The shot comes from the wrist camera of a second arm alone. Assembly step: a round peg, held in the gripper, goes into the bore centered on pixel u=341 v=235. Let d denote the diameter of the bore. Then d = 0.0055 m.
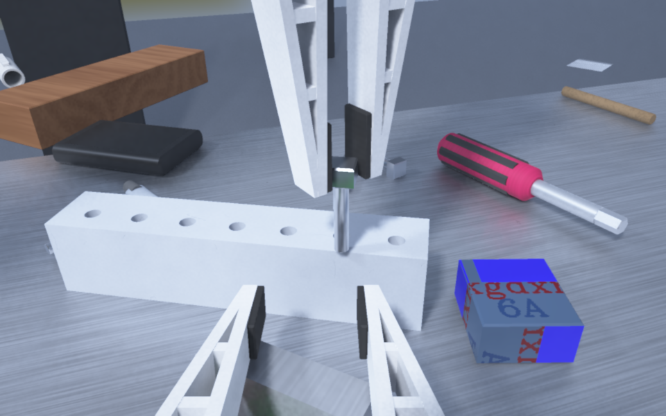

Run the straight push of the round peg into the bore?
Not yet. Shift the round peg 9.2 mm away from the viewer. Then slide it straight in.
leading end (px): (341, 248)
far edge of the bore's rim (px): (341, 230)
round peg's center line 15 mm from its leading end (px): (341, 205)
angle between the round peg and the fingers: 0°
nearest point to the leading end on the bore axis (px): (341, 232)
